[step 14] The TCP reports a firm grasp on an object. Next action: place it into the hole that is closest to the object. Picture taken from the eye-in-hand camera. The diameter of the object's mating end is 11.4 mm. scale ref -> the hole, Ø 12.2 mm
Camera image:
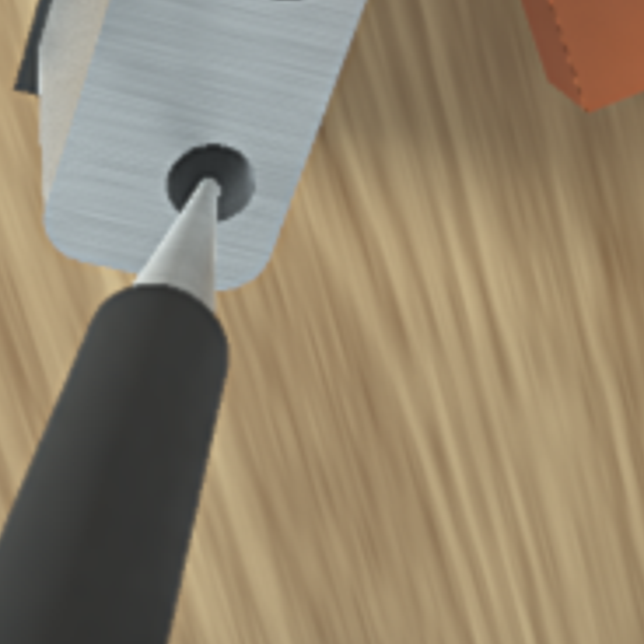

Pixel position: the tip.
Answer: (209, 186)
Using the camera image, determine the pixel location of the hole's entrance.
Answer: (211, 183)
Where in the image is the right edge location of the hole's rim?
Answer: (255, 173)
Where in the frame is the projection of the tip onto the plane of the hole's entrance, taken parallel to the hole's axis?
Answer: (207, 176)
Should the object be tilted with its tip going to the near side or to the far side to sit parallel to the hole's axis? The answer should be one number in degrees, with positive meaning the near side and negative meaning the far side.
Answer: 11.6
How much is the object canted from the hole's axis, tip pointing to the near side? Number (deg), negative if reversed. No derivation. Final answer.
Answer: -11.6
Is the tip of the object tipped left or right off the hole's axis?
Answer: right
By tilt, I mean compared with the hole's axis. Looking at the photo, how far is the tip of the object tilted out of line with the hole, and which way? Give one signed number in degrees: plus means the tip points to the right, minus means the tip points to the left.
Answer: 11.3°
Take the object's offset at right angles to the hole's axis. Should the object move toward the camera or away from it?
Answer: away
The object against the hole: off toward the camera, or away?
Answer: toward the camera
